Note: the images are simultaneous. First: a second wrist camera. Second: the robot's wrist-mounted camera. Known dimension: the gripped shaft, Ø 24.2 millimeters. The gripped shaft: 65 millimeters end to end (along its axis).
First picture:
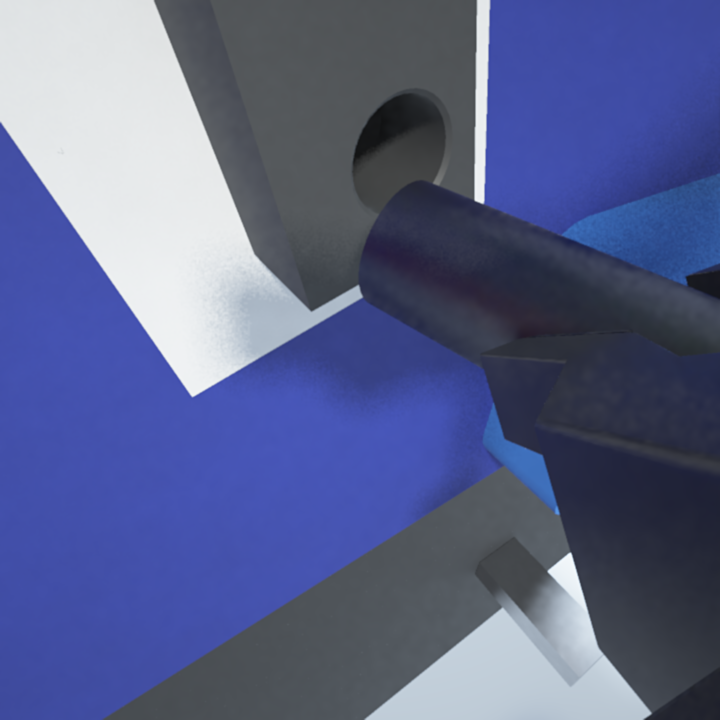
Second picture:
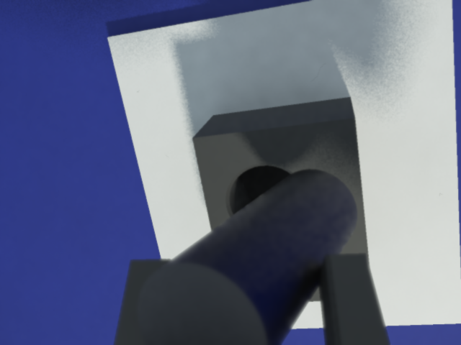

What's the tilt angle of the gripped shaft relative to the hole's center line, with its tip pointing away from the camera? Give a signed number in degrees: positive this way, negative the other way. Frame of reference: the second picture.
3
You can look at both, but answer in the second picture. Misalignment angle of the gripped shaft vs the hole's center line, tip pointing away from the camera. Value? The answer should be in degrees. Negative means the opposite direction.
3
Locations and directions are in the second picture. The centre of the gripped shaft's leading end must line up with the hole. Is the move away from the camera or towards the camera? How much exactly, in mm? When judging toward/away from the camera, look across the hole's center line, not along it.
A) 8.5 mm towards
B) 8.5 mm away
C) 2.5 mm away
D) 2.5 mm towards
B
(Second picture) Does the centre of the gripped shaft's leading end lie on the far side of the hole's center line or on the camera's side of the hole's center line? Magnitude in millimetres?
Camera's side, 8.5 mm
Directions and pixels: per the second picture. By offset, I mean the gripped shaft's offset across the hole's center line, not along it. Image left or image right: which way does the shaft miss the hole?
Image right
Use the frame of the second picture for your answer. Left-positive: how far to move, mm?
14.1 mm
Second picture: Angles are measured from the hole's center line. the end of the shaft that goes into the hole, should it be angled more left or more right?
left
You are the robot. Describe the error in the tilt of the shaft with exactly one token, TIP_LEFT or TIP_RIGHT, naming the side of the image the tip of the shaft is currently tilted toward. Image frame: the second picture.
TIP_RIGHT
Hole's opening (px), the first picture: [404, 159]
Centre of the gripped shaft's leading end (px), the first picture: [401, 246]
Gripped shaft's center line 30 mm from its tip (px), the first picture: [551, 319]
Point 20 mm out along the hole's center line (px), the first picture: [469, 192]
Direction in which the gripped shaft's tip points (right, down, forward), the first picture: [-0.76, -0.49, 0.43]
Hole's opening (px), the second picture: [266, 202]
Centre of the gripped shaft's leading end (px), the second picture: [313, 211]
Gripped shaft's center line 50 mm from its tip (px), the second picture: [237, 290]
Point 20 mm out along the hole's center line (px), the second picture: [258, 230]
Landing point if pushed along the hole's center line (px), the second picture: [314, 186]
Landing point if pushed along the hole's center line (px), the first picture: [345, 208]
